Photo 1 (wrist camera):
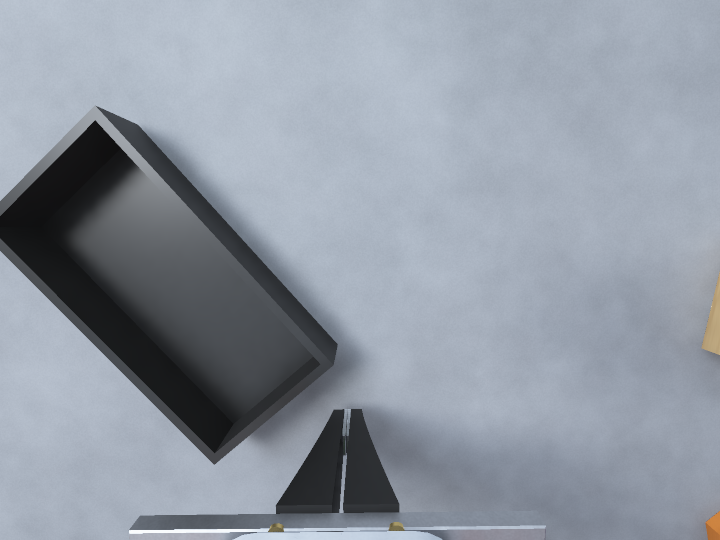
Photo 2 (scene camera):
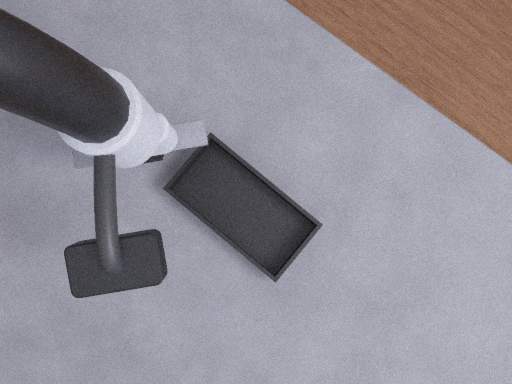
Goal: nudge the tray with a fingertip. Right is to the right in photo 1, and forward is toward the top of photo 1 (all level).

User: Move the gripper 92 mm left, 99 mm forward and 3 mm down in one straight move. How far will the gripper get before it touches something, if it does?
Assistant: About 19 mm

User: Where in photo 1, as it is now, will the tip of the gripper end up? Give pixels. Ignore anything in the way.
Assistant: (154, 219)

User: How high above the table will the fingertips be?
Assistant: 4 mm
